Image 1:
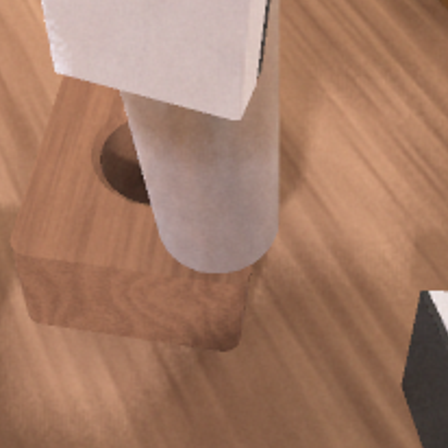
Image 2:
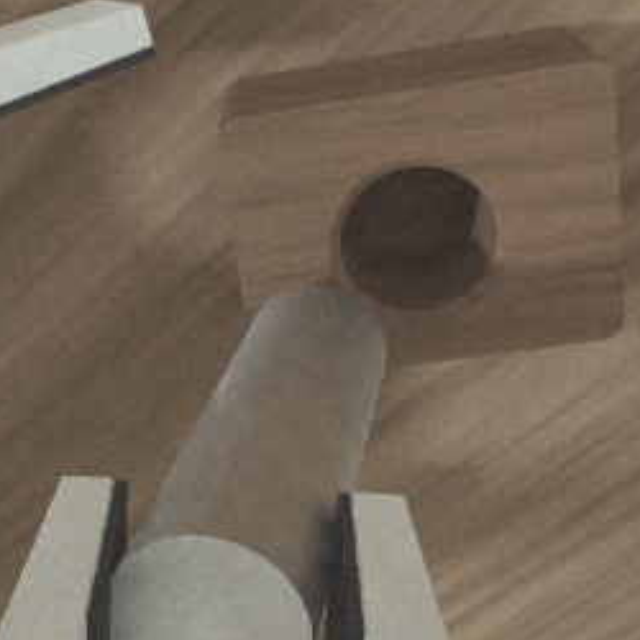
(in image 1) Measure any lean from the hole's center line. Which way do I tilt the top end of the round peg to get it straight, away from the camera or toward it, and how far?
Away from the camera, 8 degrees
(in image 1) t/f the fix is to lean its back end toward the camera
false
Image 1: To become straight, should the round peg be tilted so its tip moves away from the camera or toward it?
It should be tilted so its tip moves toward the camera.
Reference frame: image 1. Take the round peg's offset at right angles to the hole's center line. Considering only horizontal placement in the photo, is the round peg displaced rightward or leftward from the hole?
It's displaced rightward.
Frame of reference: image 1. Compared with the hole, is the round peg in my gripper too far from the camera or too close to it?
It's too close to the camera.
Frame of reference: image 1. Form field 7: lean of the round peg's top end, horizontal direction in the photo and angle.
Left, 7°
